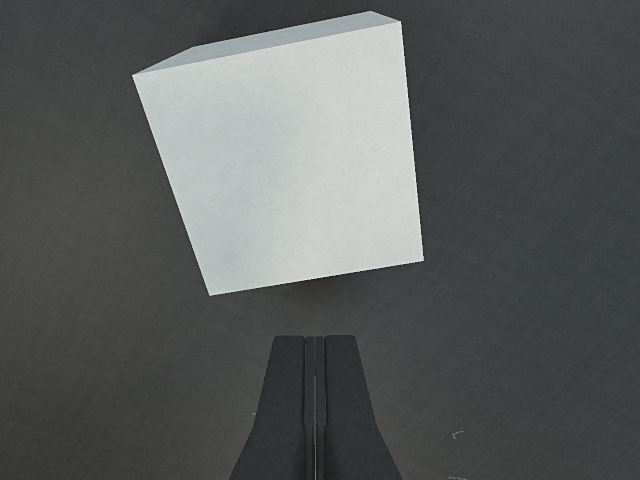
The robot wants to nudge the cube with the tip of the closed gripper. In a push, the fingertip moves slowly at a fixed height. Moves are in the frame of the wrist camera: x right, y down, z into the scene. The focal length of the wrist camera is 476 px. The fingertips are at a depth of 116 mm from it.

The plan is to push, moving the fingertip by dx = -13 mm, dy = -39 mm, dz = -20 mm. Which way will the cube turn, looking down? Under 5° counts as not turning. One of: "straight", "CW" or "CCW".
CW

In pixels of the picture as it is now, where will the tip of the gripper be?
(249, 210)

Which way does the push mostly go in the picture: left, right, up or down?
up

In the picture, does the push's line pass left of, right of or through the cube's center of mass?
Left of it

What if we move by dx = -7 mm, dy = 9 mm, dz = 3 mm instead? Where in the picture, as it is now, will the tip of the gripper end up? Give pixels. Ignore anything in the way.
(288, 407)

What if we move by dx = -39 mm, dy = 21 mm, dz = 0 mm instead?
(157, 459)

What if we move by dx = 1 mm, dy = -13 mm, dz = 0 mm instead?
(319, 320)

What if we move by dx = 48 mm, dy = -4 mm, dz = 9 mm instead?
(497, 350)
